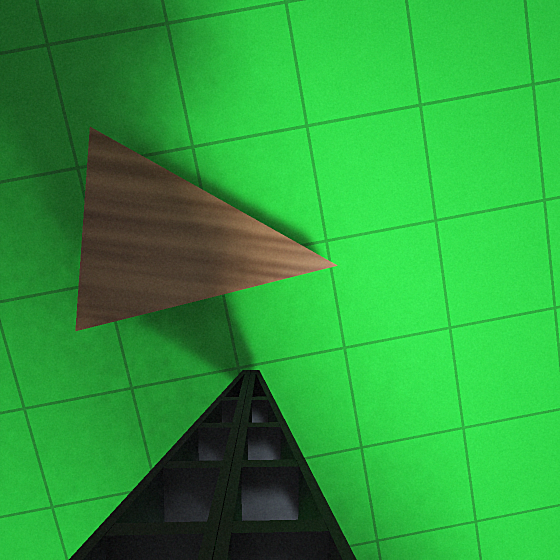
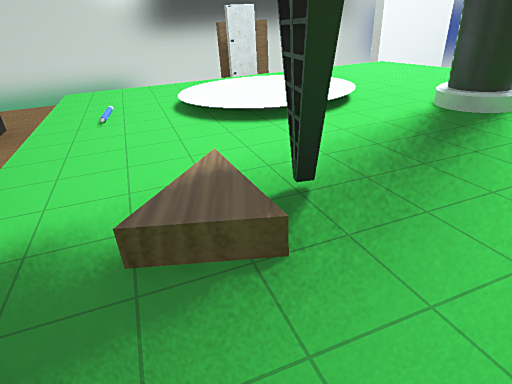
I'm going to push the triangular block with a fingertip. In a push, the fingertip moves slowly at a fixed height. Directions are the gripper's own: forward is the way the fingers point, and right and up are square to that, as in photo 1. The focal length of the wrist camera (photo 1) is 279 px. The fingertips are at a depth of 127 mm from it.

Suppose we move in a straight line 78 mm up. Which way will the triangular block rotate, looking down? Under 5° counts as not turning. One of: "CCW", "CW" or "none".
CCW

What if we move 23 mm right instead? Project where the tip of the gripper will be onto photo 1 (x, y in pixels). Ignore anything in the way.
(302, 382)
